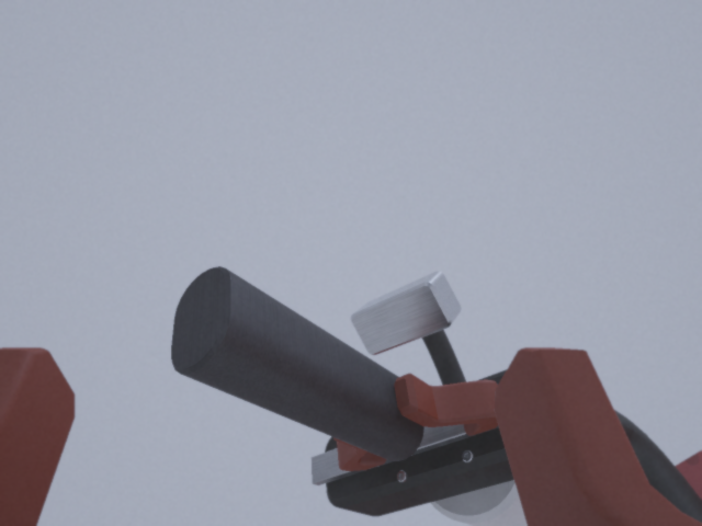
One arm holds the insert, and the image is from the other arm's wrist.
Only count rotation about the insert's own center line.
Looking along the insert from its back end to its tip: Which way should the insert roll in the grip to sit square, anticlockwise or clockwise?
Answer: Anticlockwise
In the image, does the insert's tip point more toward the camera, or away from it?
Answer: Toward
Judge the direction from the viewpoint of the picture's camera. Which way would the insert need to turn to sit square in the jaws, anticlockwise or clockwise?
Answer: Clockwise
